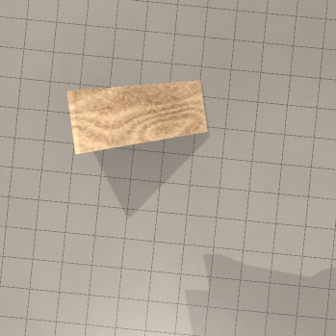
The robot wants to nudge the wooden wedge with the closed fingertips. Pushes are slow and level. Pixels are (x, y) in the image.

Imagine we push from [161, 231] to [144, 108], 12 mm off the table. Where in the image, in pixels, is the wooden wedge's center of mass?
[126, 116]

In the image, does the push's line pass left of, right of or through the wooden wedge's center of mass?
Right of it

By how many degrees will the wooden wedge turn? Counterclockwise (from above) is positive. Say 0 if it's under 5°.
54
